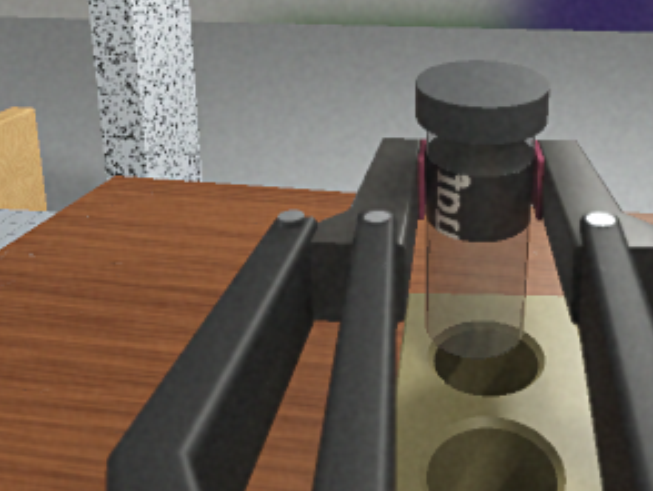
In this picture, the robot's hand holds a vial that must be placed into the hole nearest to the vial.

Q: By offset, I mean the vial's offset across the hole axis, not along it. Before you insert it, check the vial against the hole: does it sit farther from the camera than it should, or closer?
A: Closer

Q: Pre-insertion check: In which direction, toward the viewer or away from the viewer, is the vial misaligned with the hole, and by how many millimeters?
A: Toward the viewer, 3.6 mm

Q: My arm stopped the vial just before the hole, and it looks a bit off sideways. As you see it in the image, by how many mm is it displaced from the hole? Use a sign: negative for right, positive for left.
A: +3.3 mm

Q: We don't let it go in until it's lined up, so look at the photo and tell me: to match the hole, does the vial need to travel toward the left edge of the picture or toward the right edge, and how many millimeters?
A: Toward the right edge, 3.3 mm

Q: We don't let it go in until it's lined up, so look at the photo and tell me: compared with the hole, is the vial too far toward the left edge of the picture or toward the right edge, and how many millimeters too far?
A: Toward the left edge, 3.3 mm

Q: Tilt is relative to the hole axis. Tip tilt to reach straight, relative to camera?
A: 5° toward the camera.
